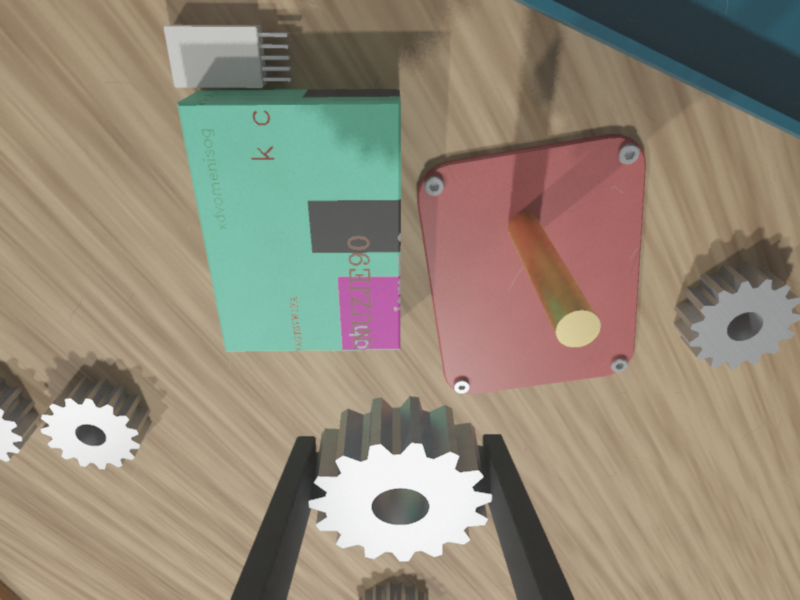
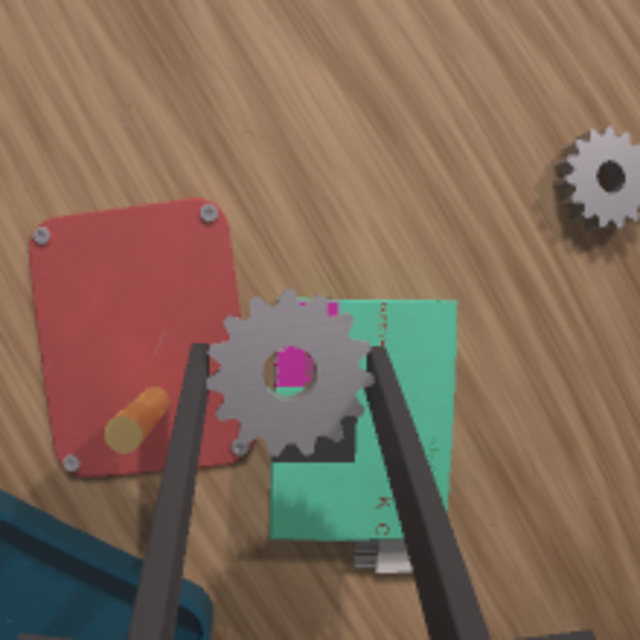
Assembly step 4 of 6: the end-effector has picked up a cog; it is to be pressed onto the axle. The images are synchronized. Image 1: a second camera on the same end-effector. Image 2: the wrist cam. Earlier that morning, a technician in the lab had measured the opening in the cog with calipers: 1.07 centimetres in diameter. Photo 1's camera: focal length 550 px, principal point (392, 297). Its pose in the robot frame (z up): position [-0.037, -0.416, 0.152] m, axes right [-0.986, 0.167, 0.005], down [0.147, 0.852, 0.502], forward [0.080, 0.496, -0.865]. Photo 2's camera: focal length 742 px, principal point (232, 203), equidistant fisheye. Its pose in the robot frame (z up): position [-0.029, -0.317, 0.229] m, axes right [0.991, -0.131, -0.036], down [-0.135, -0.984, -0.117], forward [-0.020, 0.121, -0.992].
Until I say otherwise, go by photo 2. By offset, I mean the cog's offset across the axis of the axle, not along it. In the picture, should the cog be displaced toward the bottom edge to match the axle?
Yes

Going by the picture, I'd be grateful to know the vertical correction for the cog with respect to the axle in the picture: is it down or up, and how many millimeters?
Down, 18 mm

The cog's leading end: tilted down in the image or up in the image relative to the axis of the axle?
Down

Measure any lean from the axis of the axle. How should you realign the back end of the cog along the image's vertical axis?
Tilt it down

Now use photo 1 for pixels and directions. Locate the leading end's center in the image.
(399, 457)

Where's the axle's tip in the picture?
(578, 329)

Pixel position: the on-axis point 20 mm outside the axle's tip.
(611, 391)

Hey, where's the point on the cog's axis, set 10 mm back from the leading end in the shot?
(400, 500)

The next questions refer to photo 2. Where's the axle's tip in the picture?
(123, 434)

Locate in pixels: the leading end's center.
(287, 370)

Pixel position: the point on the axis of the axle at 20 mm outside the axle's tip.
(105, 452)

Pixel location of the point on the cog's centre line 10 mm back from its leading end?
(289, 373)

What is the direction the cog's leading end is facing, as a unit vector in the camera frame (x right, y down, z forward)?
[0.03, 0.15, 0.99]

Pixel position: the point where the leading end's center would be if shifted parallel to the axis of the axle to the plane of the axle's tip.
(284, 362)

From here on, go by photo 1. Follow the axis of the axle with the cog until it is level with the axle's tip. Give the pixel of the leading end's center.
(398, 400)

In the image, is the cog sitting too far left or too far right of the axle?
Left

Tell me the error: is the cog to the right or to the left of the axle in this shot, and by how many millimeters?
To the left, 41 millimeters
